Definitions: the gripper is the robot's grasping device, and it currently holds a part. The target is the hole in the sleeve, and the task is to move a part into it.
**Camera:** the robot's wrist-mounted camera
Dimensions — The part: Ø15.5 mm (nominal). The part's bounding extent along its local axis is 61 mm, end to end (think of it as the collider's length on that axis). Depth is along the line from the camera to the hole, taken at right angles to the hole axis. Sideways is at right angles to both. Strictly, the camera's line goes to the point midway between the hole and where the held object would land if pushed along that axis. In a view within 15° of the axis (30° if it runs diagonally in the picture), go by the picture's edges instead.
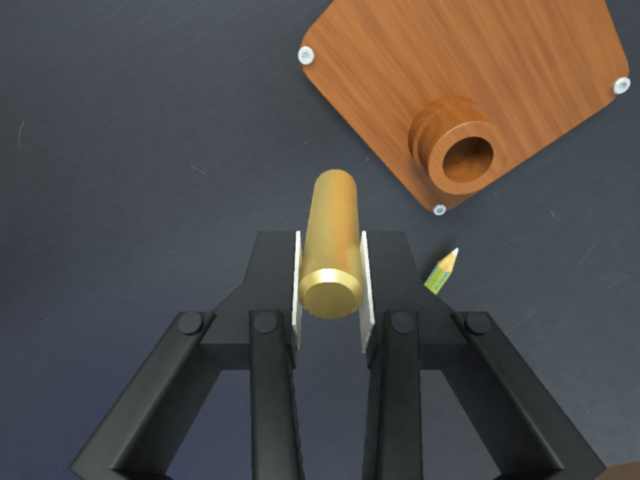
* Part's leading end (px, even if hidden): (335, 186)
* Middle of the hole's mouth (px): (467, 160)
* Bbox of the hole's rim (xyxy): [442, 136, 493, 183]
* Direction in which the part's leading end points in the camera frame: [0.06, -0.55, 0.83]
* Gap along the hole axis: 1.00 cm
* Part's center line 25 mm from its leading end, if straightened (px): (338, 223)
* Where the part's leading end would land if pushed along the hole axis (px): (334, 175)
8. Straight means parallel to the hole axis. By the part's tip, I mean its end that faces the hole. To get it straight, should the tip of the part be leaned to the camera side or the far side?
Lean it 4° to the camera side.
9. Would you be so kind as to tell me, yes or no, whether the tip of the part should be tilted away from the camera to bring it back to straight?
No
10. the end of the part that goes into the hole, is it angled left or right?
right
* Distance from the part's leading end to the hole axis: 5.19 cm
